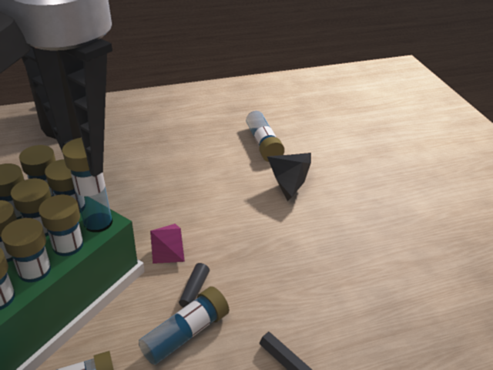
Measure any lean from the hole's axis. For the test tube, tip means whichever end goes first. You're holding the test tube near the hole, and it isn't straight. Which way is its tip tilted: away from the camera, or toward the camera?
toward
